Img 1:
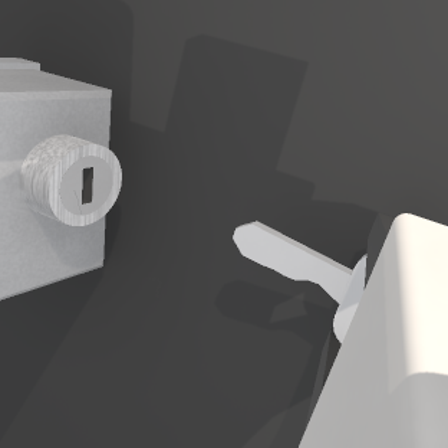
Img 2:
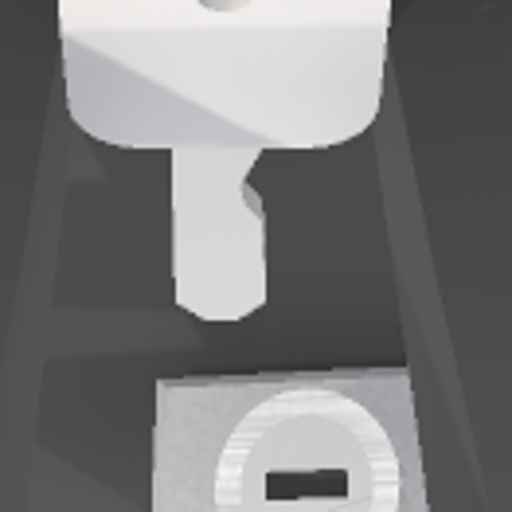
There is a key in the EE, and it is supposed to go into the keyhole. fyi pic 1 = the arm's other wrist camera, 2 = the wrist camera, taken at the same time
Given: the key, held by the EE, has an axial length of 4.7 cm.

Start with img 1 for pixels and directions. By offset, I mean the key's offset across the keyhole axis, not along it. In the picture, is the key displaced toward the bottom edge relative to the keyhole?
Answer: No
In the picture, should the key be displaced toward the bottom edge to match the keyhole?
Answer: Yes
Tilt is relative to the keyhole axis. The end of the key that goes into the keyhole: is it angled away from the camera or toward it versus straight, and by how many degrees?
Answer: Toward the camera, 14°
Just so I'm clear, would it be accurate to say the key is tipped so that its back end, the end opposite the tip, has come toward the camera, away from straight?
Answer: No
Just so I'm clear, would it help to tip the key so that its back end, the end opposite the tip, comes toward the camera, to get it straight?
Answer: Yes
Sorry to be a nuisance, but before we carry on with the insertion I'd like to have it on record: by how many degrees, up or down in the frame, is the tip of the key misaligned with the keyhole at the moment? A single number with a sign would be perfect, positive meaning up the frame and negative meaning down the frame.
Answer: +7°
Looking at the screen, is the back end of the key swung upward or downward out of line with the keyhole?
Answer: downward
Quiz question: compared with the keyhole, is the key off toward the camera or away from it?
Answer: Away from it
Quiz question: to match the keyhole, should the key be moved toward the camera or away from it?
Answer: Toward it
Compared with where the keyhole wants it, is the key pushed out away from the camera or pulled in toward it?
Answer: Pushed out
